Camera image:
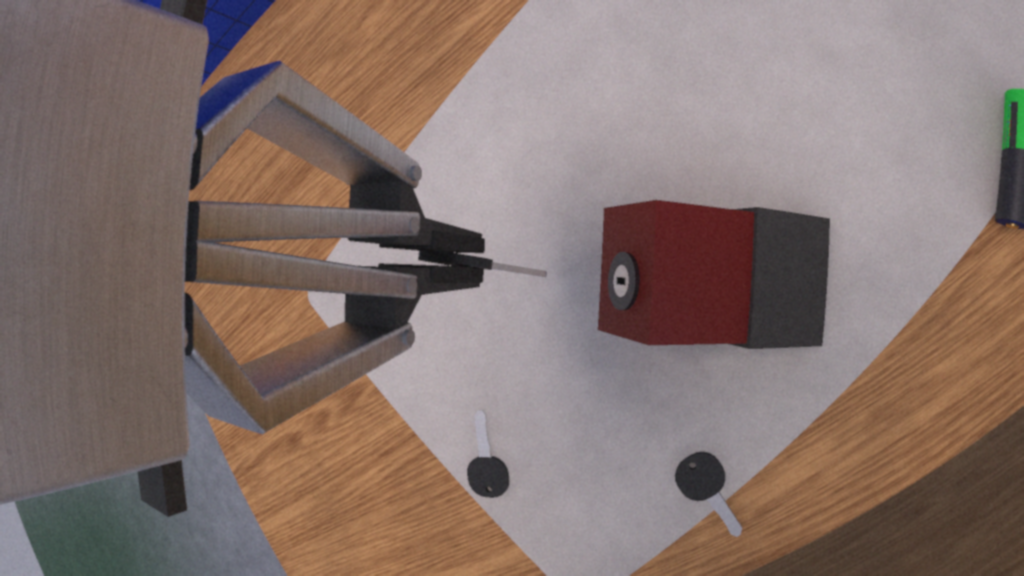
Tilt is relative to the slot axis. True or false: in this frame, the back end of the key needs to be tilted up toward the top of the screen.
False
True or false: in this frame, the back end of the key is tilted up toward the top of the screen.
True
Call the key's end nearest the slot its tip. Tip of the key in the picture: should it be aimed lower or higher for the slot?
higher
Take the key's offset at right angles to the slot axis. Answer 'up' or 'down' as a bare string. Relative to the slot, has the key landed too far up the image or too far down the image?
up
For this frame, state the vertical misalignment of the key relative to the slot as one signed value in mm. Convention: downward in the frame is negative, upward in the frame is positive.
+1.4 mm
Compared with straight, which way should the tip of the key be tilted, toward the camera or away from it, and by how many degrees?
Toward the camera, 17°
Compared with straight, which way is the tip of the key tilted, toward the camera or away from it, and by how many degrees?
Away from the camera, 17°
